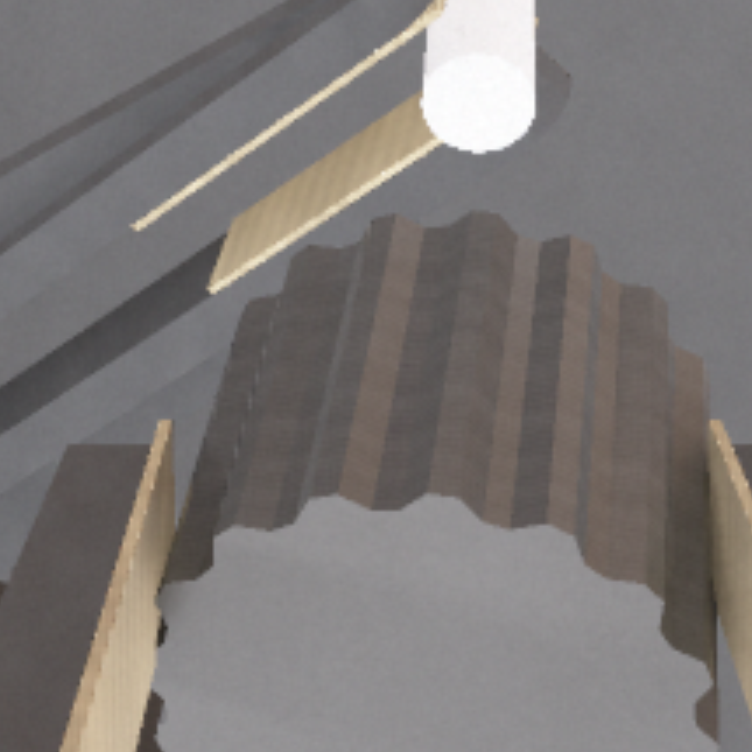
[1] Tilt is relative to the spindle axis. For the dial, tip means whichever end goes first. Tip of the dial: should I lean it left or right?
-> Left.
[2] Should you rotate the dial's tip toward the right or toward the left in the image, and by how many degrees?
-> Toward the left, 4.2°
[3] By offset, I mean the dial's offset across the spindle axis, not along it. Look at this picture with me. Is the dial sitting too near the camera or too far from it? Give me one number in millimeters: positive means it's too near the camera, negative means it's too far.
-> -3 mm
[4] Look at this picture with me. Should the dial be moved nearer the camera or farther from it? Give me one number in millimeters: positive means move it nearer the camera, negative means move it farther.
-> +3 mm
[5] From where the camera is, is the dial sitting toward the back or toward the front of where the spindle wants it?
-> back
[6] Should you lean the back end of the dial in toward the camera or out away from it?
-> toward
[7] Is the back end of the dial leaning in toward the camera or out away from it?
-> away
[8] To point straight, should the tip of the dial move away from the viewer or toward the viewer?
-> away
